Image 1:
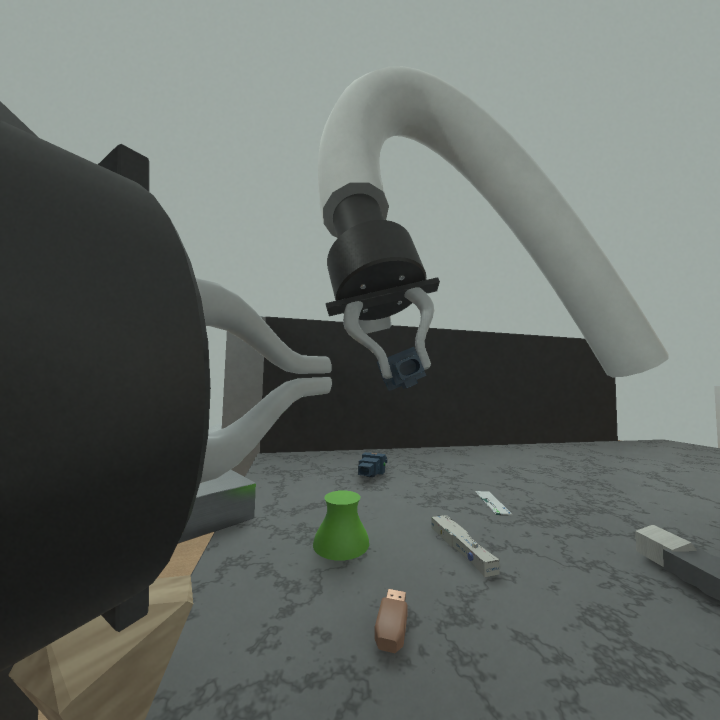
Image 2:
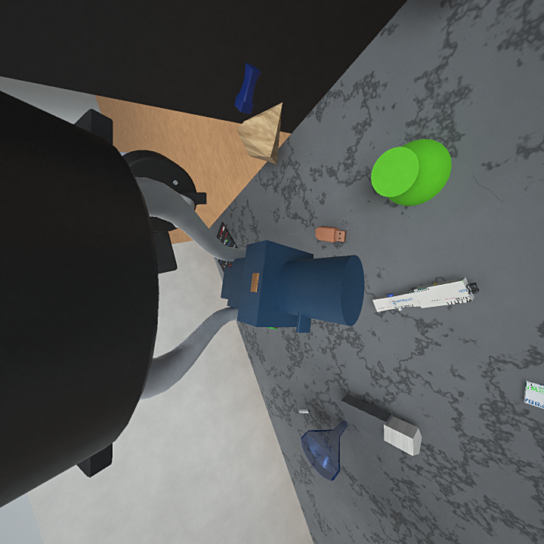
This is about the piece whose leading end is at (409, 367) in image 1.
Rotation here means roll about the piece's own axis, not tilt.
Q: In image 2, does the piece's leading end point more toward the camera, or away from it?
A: Away

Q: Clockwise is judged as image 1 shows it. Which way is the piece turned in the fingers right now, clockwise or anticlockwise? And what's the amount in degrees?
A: Anticlockwise, 9 deg

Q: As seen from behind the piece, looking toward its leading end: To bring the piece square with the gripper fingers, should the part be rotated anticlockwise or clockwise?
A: Anticlockwise
